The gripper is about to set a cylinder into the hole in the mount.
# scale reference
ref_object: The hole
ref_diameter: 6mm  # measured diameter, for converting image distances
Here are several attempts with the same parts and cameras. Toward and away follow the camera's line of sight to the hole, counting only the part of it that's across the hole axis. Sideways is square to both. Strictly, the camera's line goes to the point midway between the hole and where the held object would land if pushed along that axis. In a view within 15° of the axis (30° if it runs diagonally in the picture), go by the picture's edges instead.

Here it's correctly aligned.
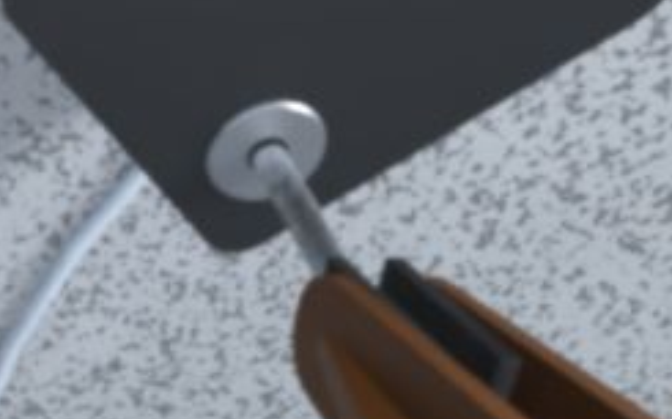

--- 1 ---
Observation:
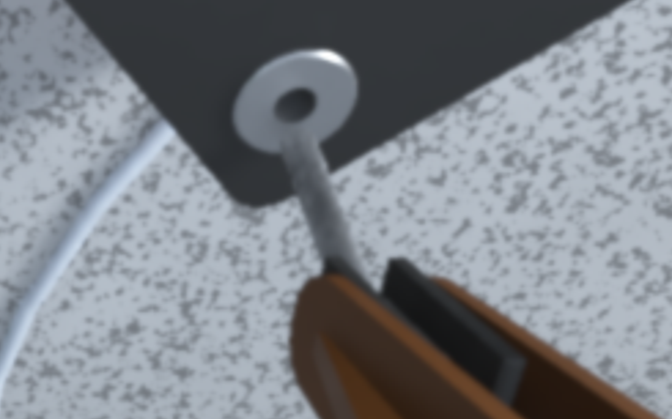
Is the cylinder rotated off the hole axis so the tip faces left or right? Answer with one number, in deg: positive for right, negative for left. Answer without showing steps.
5
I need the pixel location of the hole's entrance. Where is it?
[295, 105]
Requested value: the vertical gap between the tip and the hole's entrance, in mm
2.6

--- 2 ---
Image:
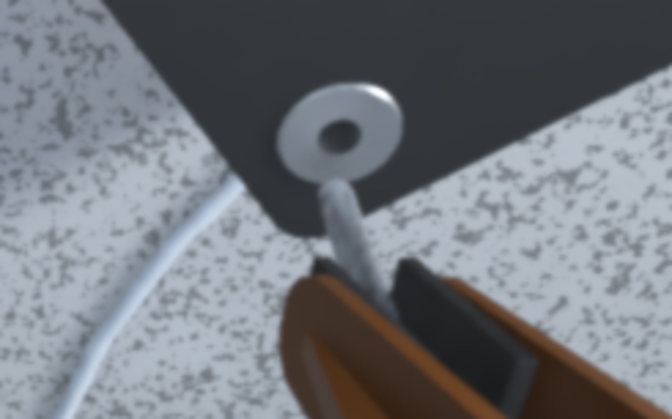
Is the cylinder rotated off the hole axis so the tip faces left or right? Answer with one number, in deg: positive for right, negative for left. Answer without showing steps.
0
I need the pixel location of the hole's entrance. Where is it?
[339, 137]
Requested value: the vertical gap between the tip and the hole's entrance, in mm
4.6

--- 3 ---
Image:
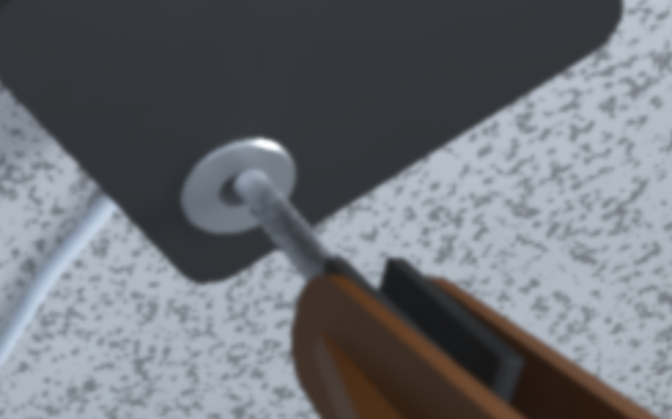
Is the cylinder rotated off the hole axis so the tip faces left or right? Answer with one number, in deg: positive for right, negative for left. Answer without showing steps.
-4
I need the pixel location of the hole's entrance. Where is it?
[238, 190]
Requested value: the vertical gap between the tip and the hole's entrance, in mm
1.3

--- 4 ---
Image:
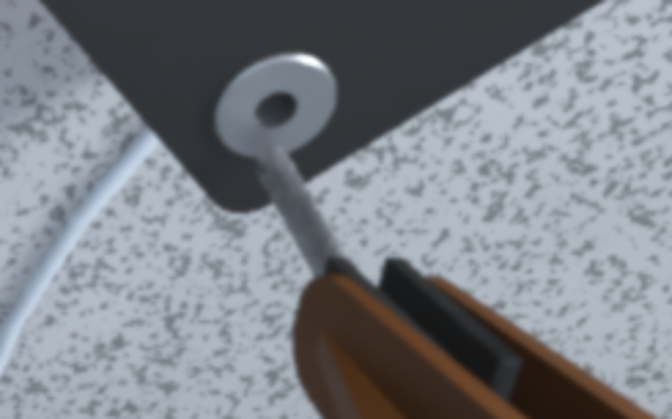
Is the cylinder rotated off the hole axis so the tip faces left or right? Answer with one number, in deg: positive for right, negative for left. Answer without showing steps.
0
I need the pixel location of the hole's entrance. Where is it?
[275, 110]
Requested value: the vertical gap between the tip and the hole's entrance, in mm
2.5

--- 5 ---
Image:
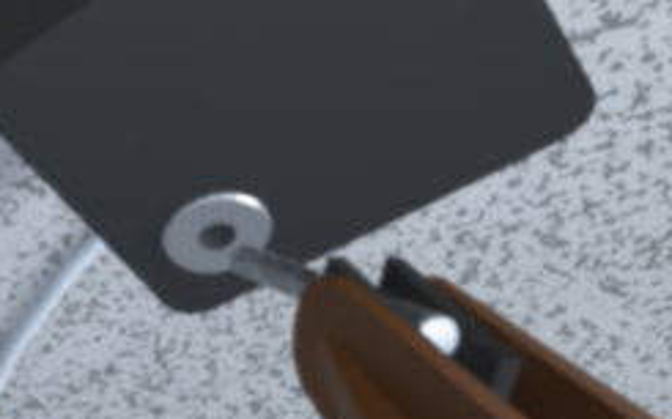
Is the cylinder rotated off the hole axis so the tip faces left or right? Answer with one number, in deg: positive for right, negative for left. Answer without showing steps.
-18
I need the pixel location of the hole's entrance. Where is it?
[216, 236]
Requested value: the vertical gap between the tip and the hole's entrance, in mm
10.0

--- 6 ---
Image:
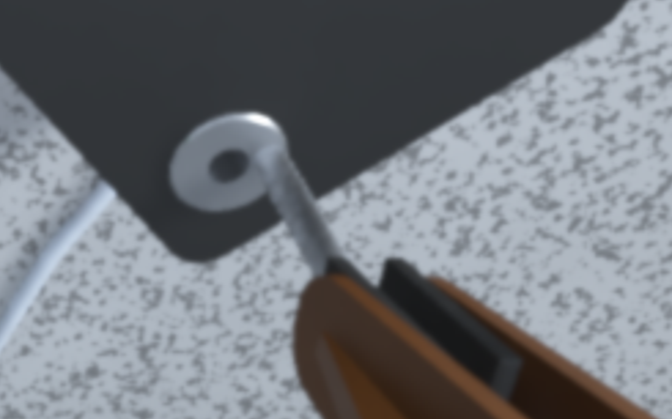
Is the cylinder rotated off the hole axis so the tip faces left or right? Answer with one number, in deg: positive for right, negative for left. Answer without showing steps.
0
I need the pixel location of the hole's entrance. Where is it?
[228, 166]
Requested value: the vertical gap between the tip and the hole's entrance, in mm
0.2

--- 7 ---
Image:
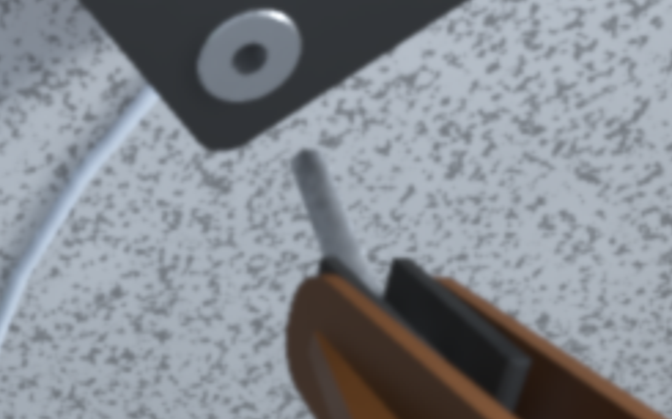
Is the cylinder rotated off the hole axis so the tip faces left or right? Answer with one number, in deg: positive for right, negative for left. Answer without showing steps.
6
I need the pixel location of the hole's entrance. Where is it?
[249, 59]
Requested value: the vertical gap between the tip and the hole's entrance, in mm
32.6
